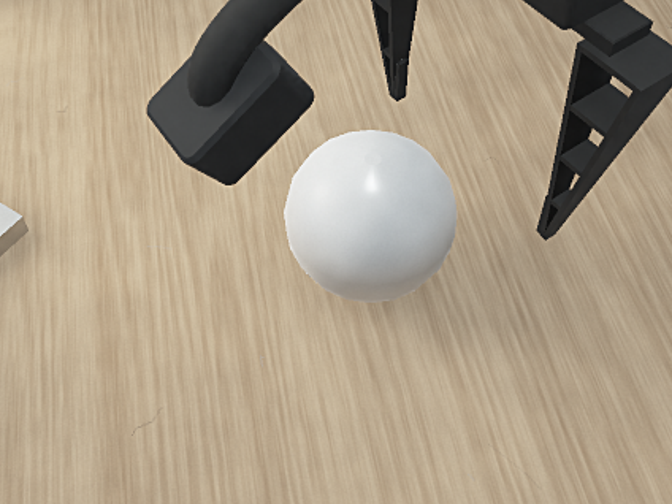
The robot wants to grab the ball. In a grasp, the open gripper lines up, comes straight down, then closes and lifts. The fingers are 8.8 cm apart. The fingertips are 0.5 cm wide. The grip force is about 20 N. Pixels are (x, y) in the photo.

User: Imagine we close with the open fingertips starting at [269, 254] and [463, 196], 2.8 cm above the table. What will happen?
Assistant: It's held firmly, and lifts cleanly.
